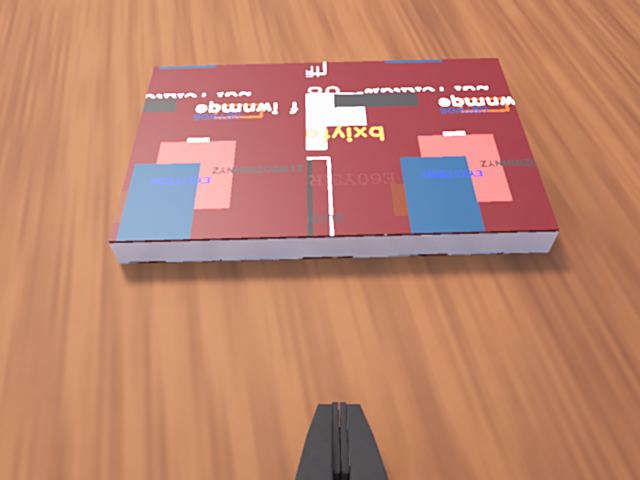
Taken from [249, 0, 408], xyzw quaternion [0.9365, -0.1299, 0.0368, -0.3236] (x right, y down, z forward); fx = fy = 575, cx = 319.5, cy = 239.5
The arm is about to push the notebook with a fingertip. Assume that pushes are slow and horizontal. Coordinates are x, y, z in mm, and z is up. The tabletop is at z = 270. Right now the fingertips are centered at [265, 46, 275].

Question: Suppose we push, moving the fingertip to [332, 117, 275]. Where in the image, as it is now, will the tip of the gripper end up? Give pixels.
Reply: [473, 164]

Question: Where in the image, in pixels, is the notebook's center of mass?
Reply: [329, 149]

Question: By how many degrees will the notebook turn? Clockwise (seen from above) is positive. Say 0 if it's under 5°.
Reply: -25
